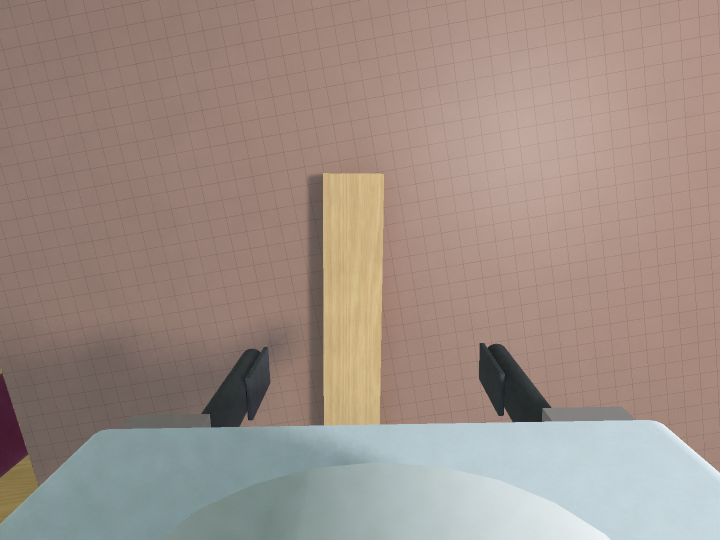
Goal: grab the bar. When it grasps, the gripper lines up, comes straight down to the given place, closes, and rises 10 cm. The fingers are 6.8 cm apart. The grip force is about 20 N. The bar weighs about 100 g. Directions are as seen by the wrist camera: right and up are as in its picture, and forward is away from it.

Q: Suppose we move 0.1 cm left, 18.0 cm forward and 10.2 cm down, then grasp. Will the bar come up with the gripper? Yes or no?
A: Yes
